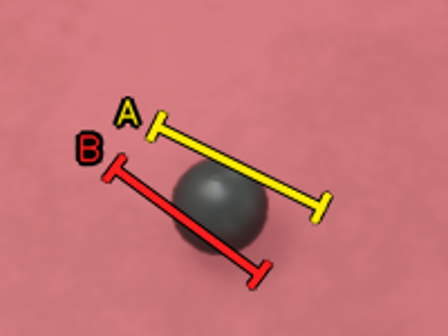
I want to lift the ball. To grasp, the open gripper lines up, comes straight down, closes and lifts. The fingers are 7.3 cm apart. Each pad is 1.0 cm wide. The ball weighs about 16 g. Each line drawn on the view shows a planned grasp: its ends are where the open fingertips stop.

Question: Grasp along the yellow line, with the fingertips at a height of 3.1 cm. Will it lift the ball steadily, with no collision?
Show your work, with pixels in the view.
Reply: Open fingertips: [156, 126] and [321, 207]
Way in: clear.
The fingers overlap it by 0.5 cm from their tips.
They meet a corner or a slope.
That's too steep for friction to hold.
Answer: No
